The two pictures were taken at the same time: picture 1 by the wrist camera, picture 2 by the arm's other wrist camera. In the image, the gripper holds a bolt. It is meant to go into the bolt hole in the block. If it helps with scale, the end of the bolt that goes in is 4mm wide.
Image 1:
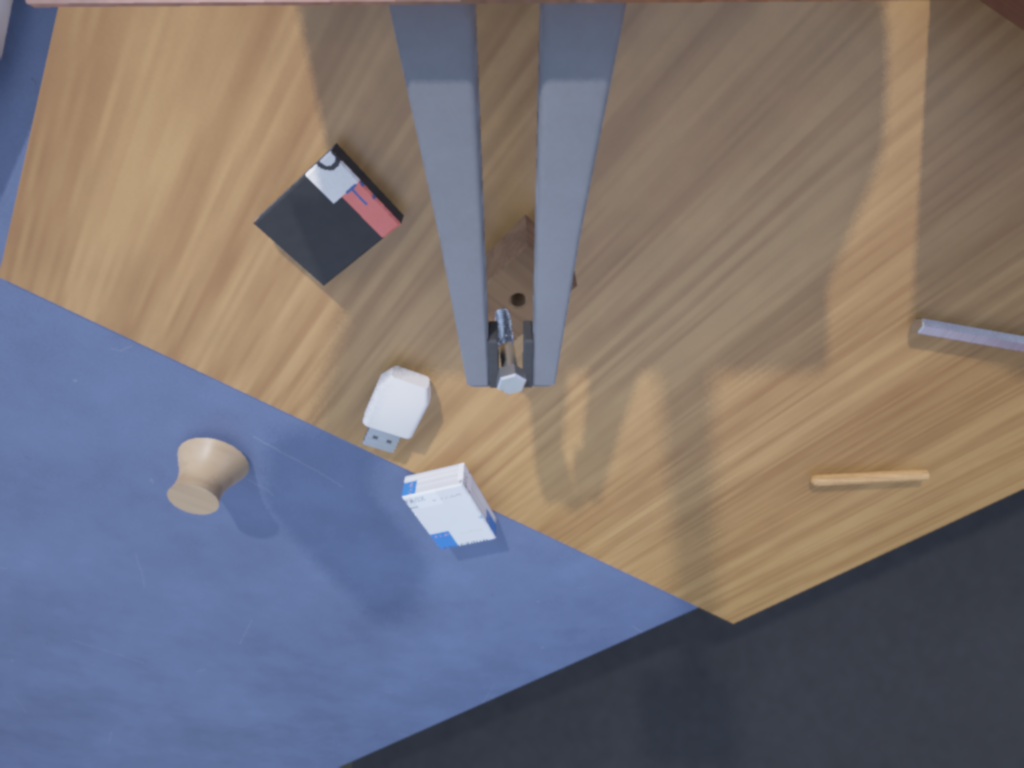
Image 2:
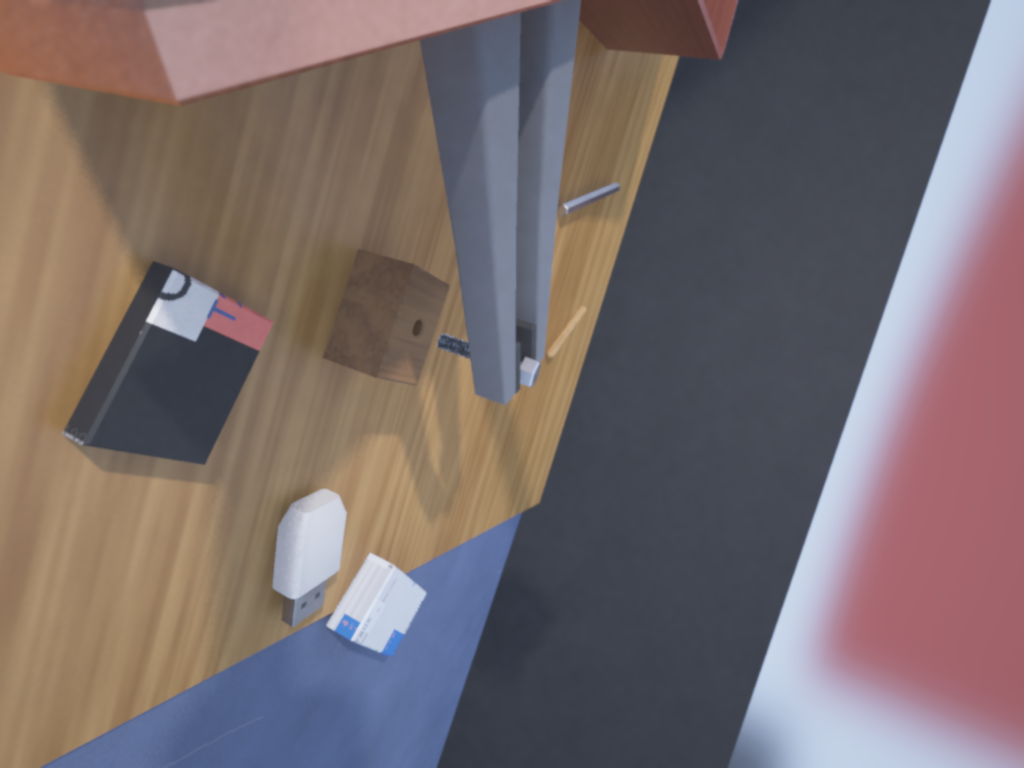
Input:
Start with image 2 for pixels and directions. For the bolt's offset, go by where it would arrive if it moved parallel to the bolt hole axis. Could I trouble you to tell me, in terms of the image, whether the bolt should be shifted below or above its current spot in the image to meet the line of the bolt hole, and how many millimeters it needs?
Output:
Above, 1 mm
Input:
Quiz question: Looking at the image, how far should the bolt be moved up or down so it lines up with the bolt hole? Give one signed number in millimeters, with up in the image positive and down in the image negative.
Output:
+1 mm
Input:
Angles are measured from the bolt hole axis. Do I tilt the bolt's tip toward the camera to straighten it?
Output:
No.
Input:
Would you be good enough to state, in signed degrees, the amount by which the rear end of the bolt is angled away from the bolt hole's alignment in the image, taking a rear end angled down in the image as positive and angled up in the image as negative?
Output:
+2°
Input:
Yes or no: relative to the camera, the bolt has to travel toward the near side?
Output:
No
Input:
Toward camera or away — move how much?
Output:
5 mm away from the camera.
